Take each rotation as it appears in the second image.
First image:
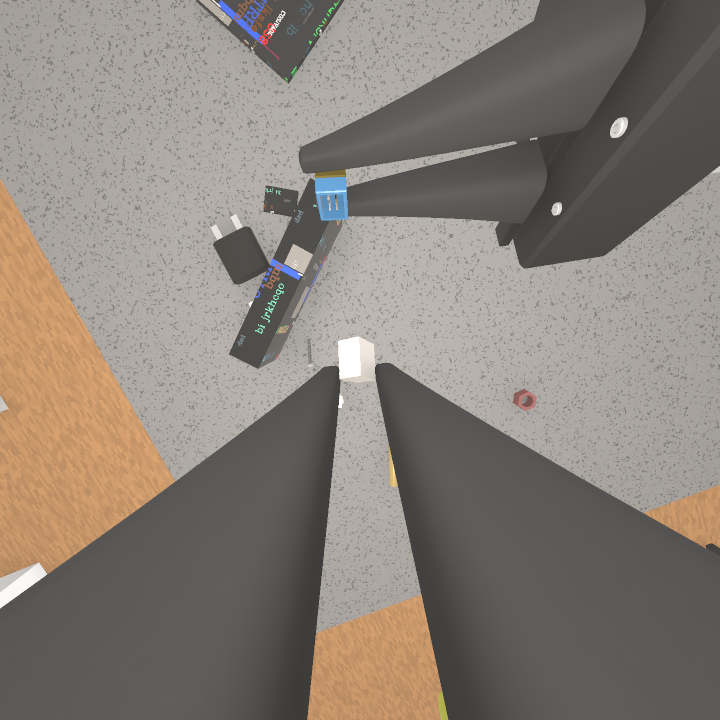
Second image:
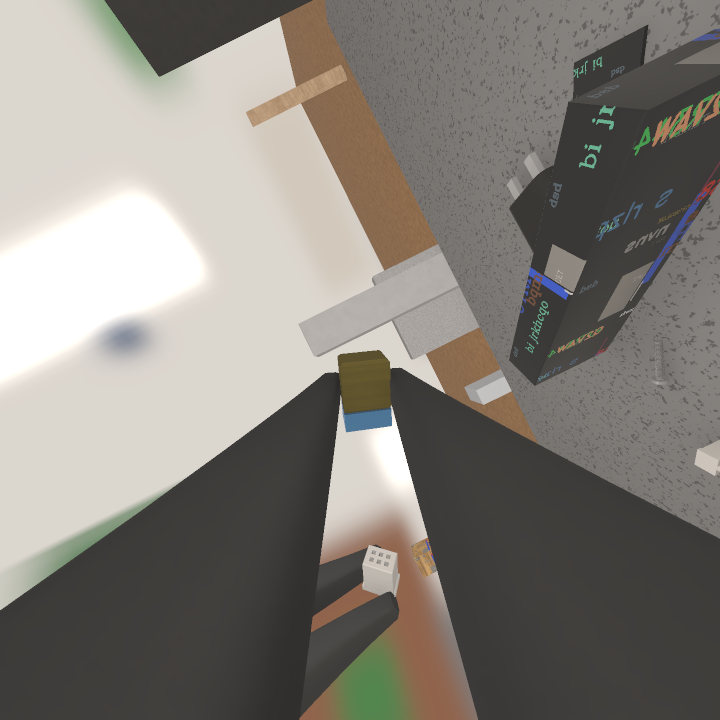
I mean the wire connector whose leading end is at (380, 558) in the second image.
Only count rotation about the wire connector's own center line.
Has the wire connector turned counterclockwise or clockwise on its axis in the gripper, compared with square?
Clockwise
